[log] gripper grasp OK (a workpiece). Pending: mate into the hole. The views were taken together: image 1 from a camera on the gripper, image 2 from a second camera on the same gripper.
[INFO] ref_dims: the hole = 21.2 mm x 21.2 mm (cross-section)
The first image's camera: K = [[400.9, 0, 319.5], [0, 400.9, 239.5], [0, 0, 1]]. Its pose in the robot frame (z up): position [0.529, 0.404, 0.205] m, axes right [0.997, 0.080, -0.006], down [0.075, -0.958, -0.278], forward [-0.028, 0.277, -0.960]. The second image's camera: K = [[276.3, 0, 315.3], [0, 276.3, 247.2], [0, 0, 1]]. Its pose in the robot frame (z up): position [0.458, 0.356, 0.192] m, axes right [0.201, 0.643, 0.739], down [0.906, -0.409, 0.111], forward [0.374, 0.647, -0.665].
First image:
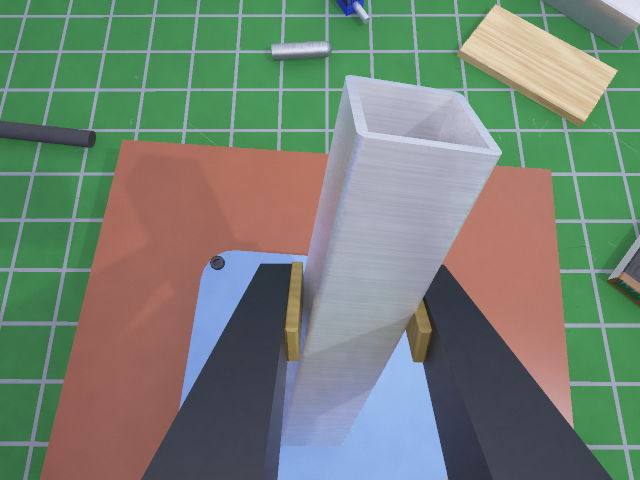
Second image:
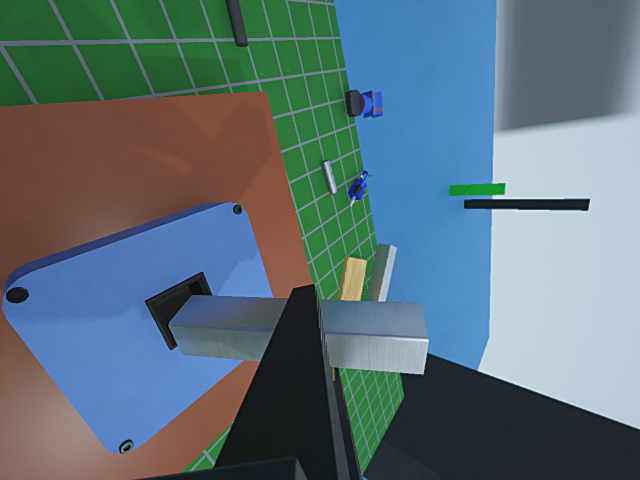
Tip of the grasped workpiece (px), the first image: [310, 413]
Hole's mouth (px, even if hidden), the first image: [303, 396]
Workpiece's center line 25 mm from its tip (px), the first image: [324, 374]
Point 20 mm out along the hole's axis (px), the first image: [300, 403]
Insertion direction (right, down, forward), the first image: [0.01, 0.28, 0.96]
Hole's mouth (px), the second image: [187, 310]
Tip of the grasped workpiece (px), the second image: [188, 324]
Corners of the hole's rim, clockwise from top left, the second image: [156, 304], [199, 281], [214, 315], [174, 341]
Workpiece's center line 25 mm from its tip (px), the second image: [238, 327]
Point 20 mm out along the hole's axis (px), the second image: [207, 322]
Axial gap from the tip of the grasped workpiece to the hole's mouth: 7.3 mm
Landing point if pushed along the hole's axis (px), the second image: [181, 319]
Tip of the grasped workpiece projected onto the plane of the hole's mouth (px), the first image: [311, 410]

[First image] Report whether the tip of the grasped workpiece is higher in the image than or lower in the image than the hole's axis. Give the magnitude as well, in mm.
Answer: 4.3 mm lower

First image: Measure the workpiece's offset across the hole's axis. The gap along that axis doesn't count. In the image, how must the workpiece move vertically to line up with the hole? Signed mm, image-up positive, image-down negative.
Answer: +4.3 mm

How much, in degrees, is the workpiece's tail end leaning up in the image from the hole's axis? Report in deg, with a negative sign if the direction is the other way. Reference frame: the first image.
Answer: 30

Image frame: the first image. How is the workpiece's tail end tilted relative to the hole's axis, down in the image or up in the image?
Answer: Up

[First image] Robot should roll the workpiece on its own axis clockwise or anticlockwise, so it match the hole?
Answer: clockwise

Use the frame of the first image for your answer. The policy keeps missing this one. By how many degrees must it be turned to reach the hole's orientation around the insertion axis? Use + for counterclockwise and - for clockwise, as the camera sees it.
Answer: -4°

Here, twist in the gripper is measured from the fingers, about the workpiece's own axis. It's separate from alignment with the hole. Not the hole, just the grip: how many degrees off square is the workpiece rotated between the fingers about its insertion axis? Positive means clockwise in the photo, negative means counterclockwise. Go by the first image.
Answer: -3°

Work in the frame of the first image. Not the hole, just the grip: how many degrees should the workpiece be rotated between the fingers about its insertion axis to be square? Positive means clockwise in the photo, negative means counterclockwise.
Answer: 3°

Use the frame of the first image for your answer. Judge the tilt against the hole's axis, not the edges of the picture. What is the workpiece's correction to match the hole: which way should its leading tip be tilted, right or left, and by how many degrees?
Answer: Right, 10 degrees

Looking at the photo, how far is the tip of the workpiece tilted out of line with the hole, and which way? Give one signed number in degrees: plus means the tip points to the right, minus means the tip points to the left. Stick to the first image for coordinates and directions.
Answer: -10°
